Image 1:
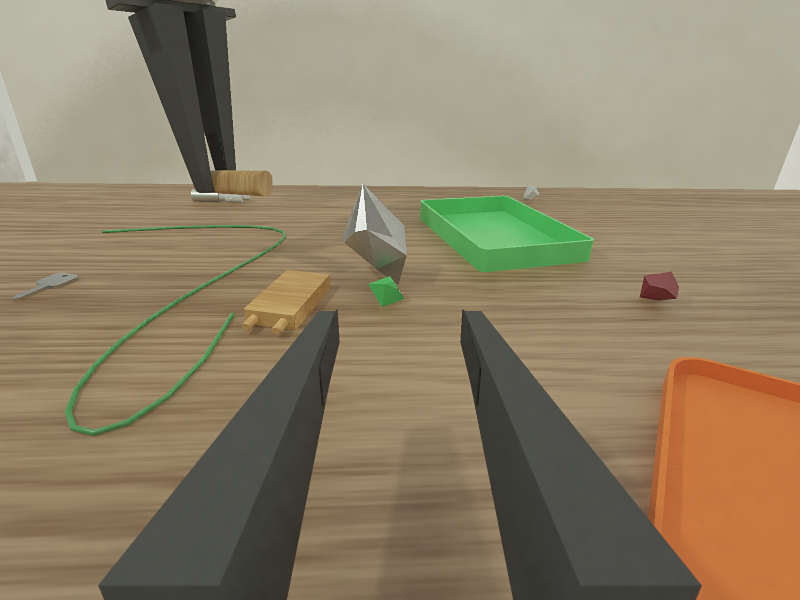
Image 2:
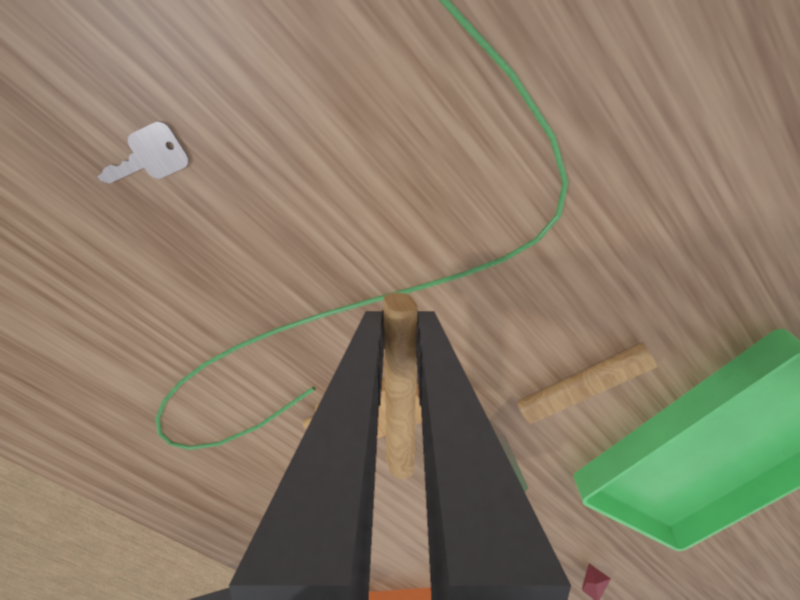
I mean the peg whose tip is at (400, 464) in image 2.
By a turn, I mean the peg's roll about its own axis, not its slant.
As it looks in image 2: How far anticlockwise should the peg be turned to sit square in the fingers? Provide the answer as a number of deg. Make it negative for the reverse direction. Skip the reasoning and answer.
-15
